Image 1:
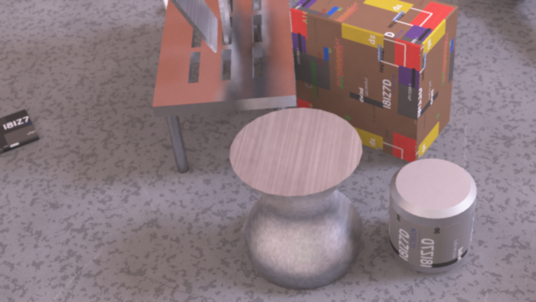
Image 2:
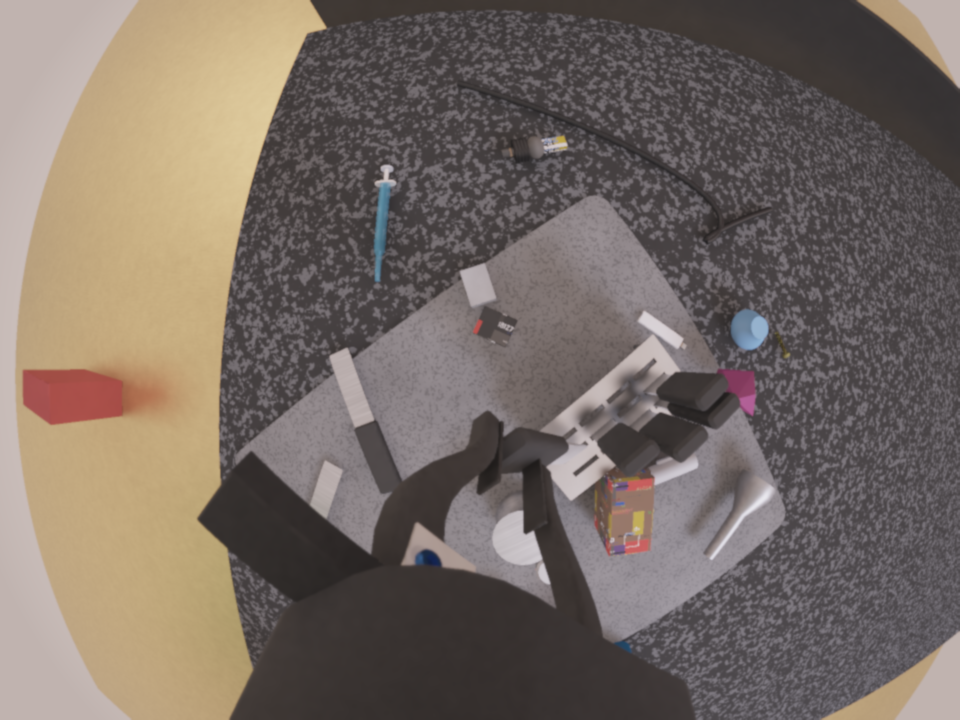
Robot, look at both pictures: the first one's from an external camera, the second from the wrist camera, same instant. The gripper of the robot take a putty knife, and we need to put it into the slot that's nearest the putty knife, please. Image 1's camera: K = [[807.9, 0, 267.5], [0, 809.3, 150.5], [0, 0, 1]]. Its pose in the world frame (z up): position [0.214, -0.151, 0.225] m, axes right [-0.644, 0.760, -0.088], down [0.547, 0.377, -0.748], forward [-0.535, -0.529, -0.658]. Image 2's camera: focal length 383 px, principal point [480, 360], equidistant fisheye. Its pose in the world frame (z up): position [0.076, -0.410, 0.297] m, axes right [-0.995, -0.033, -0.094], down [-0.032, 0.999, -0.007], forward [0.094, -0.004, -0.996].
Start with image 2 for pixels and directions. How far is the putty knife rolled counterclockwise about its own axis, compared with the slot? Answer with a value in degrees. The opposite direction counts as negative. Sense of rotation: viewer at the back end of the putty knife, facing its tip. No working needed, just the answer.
-2
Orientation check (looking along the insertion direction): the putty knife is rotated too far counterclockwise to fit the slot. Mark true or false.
False
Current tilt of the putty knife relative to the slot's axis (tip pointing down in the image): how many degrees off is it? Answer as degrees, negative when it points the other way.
13
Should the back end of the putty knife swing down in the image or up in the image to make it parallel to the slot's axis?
down
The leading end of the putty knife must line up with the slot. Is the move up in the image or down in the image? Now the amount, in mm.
1.5 mm down
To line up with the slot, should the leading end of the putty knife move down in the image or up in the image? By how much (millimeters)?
1.5 mm down
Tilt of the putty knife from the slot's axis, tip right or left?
right
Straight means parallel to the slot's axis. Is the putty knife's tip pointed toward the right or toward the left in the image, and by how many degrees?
Toward the right, 21°
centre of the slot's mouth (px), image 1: [226, 64]
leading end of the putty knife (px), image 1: [216, 36]
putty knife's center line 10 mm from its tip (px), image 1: [202, 19]
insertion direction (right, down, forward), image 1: [0.09, 0.75, 0.66]
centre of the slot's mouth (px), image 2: [575, 452]
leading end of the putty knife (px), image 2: [576, 454]
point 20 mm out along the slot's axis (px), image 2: [579, 459]
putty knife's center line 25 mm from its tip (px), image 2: [567, 454]
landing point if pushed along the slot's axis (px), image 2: [573, 450]
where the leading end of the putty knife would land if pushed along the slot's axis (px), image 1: [220, 65]
